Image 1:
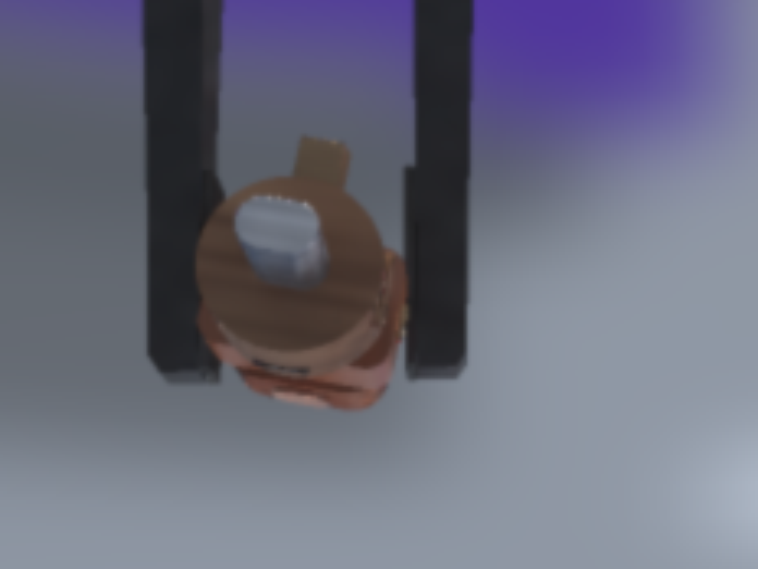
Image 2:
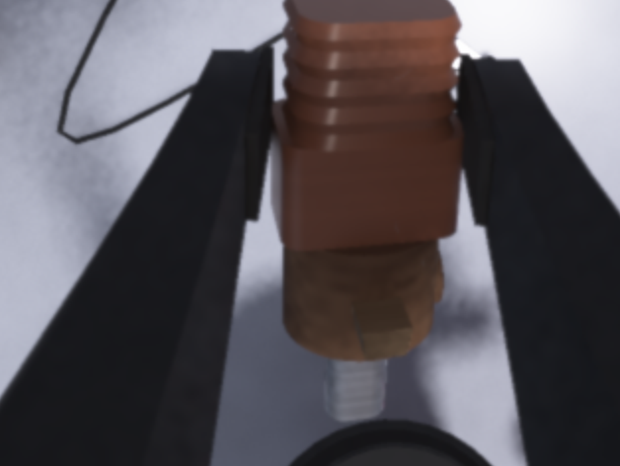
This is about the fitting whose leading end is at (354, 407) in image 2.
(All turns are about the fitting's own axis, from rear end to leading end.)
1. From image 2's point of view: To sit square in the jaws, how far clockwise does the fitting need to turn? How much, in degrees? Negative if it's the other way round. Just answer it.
11
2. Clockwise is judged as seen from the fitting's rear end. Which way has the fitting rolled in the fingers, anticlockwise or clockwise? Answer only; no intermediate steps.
Anticlockwise
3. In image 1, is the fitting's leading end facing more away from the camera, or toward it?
Toward
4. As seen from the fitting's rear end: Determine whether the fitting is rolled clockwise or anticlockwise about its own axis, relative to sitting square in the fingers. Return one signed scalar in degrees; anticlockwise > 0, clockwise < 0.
11
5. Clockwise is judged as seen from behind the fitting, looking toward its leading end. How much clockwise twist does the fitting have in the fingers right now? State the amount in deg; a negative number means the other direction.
-11
